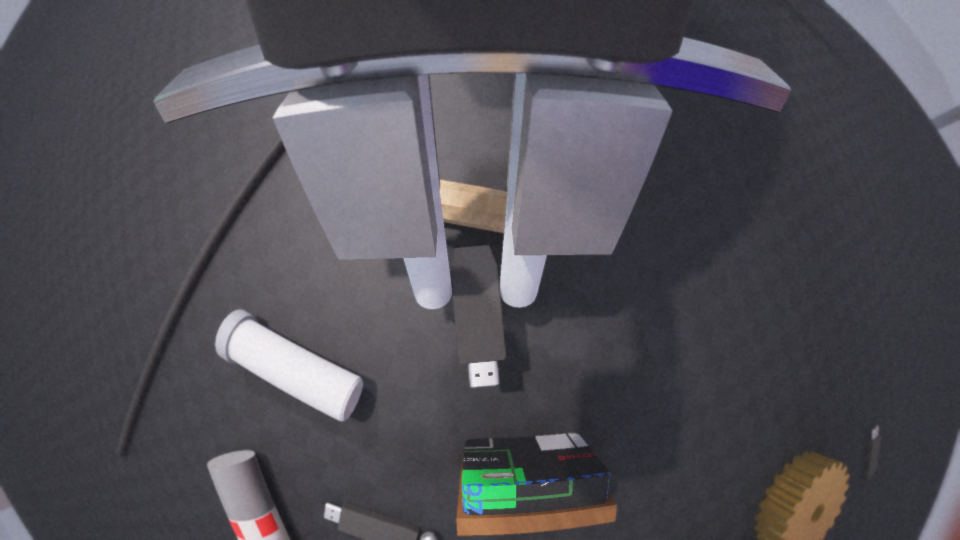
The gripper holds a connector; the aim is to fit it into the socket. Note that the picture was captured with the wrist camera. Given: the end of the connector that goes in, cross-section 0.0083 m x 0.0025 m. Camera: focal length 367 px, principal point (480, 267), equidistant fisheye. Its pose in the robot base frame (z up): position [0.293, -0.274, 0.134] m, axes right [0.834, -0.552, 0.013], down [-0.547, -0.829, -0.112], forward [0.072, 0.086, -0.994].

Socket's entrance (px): (497, 475)
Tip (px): (484, 385)
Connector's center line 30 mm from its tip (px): (475, 280)
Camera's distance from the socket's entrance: 11.1 cm
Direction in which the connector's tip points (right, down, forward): [0.09, 0.98, -0.19]
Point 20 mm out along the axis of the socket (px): (496, 412)
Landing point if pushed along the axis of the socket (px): (486, 473)
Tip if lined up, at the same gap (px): (496, 386)
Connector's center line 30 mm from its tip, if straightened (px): (482, 278)

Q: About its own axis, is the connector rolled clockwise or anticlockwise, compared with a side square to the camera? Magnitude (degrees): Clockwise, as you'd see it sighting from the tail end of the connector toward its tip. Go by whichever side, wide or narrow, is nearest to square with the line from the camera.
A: 0°

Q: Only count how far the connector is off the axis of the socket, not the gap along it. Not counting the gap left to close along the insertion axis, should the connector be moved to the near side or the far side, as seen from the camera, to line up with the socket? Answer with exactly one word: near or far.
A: near

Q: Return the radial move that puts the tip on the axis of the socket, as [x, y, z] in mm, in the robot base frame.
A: [2.6, -1.6, 1.8]

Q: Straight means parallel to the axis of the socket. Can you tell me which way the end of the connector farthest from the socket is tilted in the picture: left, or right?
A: Left

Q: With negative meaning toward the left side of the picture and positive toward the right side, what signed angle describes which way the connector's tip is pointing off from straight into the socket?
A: +4°

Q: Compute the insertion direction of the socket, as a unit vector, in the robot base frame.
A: [-0.53, -0.85, 0.00]

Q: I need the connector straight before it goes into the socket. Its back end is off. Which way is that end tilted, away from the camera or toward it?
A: Away from the camera.

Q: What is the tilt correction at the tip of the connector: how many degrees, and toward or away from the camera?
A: 5° away from the camera

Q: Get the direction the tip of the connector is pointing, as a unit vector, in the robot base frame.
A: [-0.47, -0.88, 0.08]
